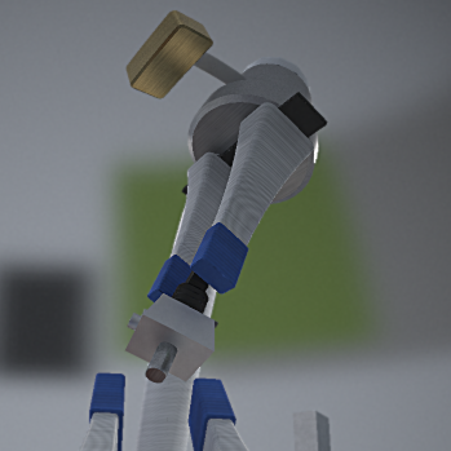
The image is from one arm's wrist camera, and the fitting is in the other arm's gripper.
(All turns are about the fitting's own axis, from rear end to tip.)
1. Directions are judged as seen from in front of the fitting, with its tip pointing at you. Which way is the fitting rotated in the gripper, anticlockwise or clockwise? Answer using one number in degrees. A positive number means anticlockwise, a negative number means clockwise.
18.3
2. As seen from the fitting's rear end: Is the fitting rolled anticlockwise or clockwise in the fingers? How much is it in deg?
18.3° clockwise
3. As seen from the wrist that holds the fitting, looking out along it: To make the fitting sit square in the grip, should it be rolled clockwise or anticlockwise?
anticlockwise
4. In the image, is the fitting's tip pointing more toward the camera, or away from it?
toward
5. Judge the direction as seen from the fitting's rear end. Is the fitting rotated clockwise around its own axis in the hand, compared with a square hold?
yes
